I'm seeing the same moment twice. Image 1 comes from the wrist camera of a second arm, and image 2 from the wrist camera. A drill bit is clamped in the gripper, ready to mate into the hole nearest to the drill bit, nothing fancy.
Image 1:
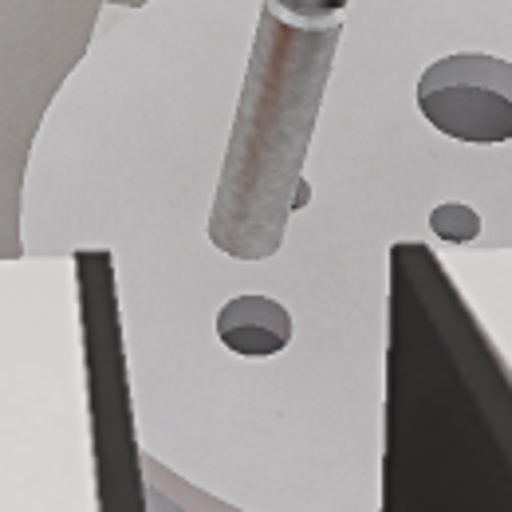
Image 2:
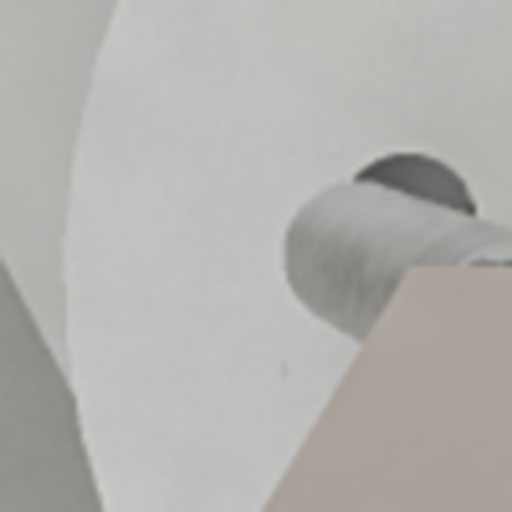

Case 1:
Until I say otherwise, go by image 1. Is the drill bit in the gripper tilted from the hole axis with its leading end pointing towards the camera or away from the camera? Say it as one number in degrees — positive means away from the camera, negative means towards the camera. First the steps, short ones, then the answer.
If it were straight, the drill bit would be seen about 38° from end-on
It's seen about 49° from end-on
Its back end leans 49 - 38 = 11° away from the camera, so its leading end points towards the camera
Final answer: -11
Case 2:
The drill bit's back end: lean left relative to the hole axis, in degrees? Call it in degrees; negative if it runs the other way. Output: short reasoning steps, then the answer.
Leading end at x=243, y=239
30 mm back along its center line: x=292, y=51
If it were straight, that would be at x=261, y=81
The difference has a component of 28.1 px right
At about 8.61 px/mm, that's 28.1 / 8.61 = 3.3 mm
Its back end leans asin(3.3 / 30) = 6° that way, so its leading end points left
Final answer: -6
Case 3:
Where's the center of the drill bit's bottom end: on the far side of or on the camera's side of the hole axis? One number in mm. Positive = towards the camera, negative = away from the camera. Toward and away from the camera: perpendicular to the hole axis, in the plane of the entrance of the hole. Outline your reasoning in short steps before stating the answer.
Leading end at x=243, y=239, hole at x=254, y=325
Gap along the axis ≈ 23.0 mm
Pushed straight in, it lands at x=231, y=343
Its miss has a component of 20.1 px towards the camera
Scale that way ≈ 5.98 px/mm
Offset = 20.1 / 5.98 = 3.4 mm
Final answer: 3.4
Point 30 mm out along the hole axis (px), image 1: x=272, y=187
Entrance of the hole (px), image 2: x=407, y=223
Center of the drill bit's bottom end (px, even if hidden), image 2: x=352, y=252
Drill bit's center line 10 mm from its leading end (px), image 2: x=390, y=270
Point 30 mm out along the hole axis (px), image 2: x=422, y=275
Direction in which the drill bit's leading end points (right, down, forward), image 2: [-0.27, -0.13, 0.95]
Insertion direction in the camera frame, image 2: [-0.05, -0.14, 0.99]
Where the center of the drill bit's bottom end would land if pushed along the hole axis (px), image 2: x=348, y=214
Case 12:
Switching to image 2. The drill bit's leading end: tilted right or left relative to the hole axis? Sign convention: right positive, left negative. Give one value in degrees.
-13
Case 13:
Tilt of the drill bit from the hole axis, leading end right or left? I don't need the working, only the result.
Left
